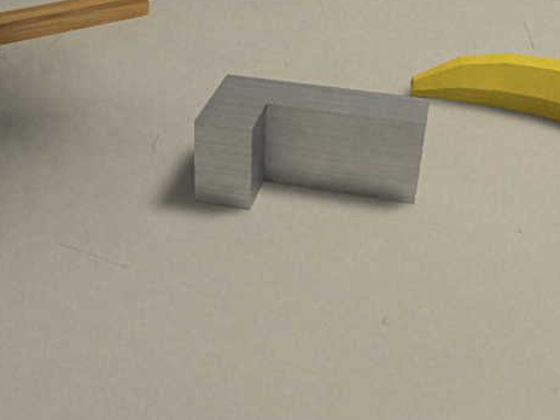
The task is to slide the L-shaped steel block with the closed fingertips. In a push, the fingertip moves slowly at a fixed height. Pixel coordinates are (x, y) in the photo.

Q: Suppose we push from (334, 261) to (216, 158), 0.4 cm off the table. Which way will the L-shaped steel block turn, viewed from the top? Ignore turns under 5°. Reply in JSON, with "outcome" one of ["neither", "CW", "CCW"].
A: {"outcome": "CW"}
